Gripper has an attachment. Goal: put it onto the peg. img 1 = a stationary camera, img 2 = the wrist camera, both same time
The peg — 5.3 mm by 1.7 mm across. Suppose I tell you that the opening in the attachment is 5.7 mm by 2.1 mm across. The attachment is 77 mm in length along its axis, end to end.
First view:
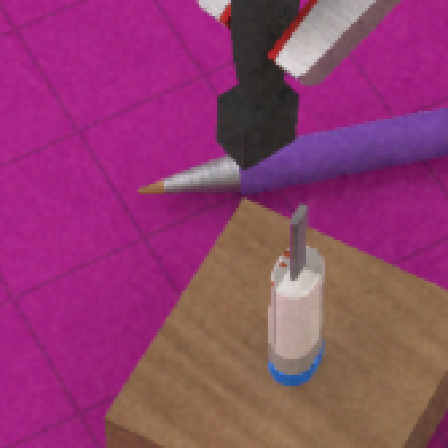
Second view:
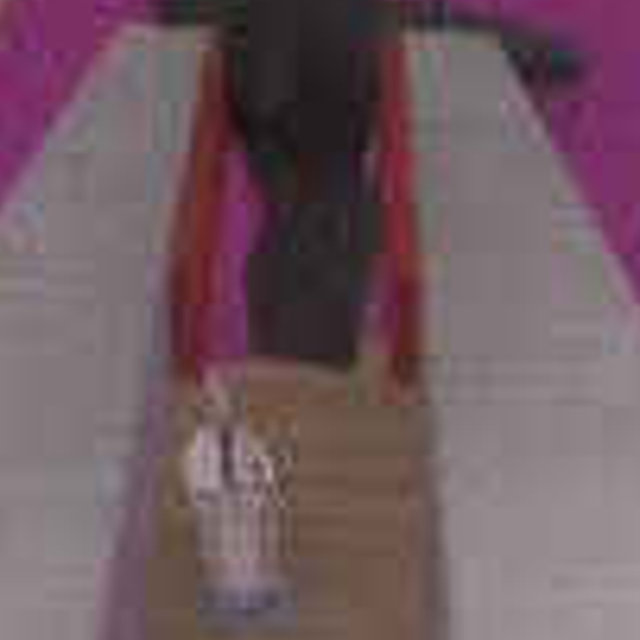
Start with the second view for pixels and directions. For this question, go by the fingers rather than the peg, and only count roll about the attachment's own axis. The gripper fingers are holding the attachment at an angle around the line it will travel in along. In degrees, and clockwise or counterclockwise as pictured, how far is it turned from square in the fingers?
10 degrees, clockwise
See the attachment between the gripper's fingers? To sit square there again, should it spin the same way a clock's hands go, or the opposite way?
It should spin the opposite way to a clock's hands, by 10°.
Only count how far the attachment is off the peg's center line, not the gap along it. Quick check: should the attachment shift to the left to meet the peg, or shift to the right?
It should shift to the left.
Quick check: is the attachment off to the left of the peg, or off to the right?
It's off to the right.
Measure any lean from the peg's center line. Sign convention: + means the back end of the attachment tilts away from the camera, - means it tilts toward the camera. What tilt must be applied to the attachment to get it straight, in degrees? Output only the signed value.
+2
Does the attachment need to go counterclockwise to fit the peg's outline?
Yes
